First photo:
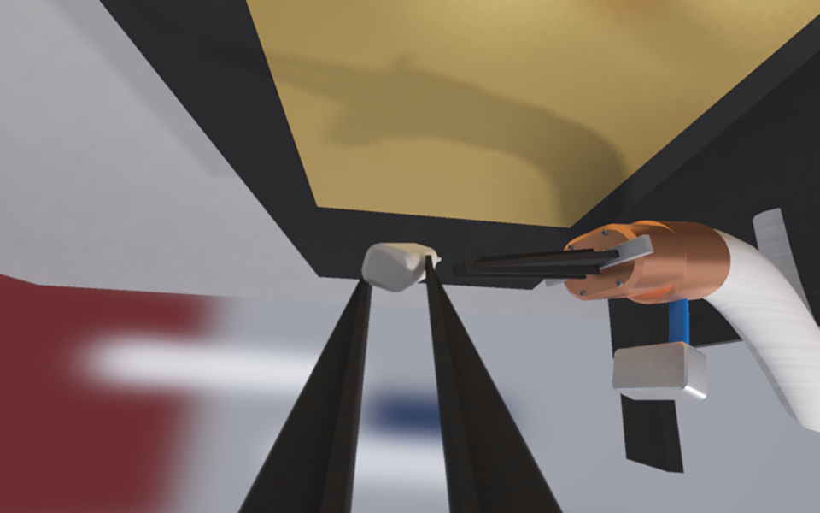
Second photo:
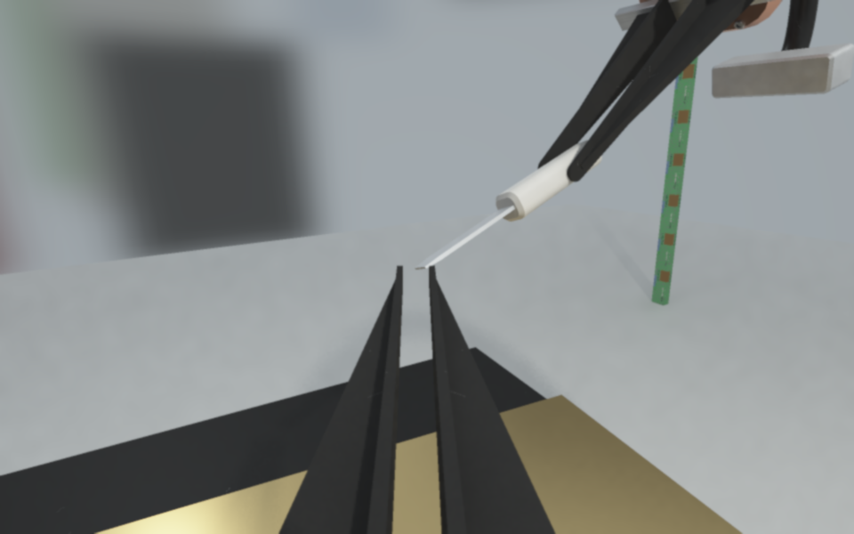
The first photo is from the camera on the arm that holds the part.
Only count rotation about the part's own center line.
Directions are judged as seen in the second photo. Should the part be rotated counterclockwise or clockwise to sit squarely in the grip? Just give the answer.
Clockwise
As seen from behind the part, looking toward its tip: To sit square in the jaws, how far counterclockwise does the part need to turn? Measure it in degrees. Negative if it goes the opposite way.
17.3
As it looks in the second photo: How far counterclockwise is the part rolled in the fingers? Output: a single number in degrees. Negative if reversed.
17.3
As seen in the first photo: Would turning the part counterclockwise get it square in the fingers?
Yes
